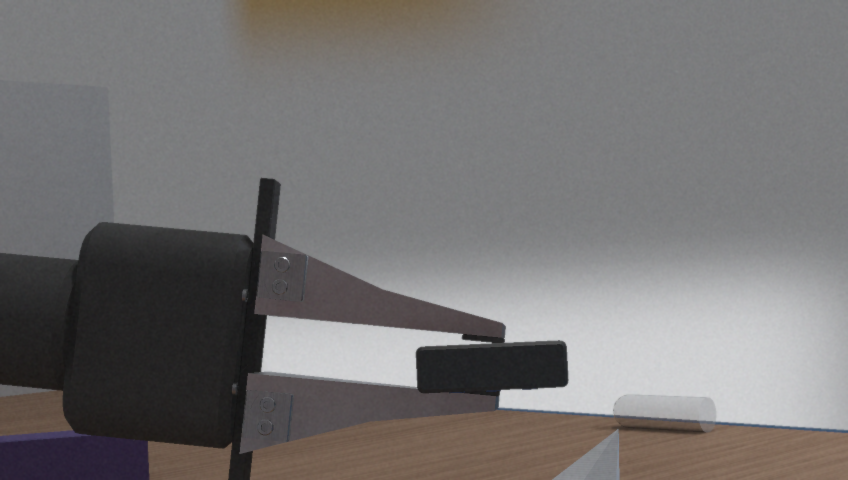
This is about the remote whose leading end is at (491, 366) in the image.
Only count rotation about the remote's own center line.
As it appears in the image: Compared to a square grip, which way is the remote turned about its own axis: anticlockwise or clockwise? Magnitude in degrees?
8° anticlockwise

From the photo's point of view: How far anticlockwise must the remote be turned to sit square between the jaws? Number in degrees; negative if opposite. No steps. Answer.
-8

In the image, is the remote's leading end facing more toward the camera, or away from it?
Toward
